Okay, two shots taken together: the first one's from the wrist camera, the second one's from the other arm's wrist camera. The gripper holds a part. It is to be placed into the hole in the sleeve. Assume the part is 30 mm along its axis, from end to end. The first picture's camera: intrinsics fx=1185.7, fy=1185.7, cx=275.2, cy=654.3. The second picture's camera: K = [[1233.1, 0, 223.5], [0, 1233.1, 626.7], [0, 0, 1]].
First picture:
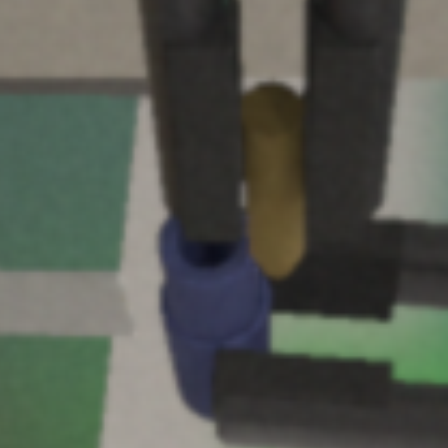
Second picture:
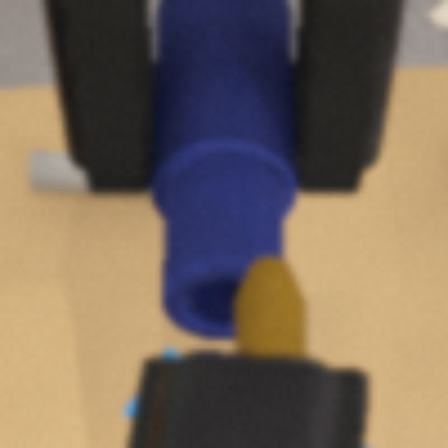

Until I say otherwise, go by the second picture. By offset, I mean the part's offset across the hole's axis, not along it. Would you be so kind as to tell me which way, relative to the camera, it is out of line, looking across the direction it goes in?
Toward the camera
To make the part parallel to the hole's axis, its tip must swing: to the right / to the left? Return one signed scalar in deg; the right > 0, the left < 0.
0
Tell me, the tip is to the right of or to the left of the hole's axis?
Right
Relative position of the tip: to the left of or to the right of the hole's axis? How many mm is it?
5 mm right
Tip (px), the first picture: (277, 263)
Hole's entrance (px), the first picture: (206, 239)
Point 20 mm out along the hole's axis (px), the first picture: (192, 142)
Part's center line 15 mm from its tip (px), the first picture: (274, 192)
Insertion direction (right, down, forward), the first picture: [0.02, 0.23, 0.97]
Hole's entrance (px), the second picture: (224, 307)
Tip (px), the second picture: (269, 269)
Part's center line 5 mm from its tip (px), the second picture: (270, 312)
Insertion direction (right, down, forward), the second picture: [0.00, -0.93, 0.36]
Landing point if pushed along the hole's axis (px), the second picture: (269, 245)
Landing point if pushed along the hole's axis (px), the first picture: (277, 275)
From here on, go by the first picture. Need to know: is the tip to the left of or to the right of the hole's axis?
Right
